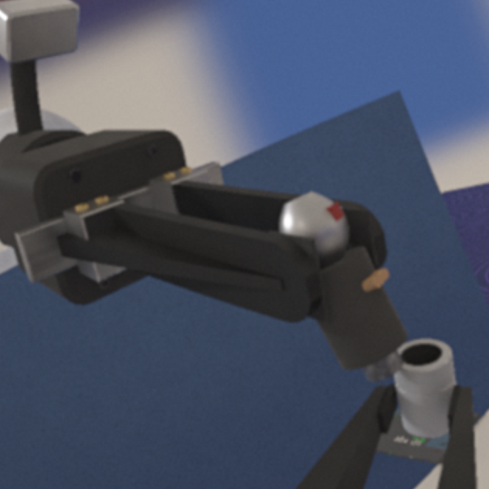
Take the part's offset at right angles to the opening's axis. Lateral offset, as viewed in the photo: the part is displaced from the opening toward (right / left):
Left
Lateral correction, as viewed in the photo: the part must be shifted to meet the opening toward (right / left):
Right
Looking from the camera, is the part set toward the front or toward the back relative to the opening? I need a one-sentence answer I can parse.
It is set toward the front.
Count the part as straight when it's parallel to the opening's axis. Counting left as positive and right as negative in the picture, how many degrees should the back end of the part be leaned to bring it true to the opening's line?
-18°
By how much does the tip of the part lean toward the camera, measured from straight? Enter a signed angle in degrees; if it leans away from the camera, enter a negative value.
12°
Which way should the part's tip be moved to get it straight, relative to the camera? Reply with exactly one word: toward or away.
away
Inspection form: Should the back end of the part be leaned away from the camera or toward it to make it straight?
The back end should be leaned 12° toward the camera.
